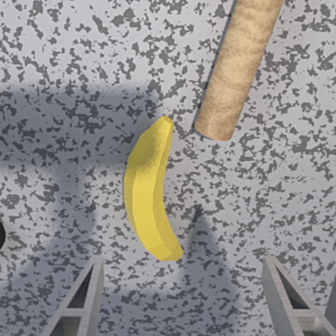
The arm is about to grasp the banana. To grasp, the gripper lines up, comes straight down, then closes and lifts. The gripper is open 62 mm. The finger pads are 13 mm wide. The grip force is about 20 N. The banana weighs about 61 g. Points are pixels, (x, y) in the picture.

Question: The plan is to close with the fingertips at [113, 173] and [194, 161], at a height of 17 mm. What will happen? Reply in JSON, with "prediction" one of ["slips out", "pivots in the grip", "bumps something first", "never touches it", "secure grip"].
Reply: {"prediction": "slips out"}
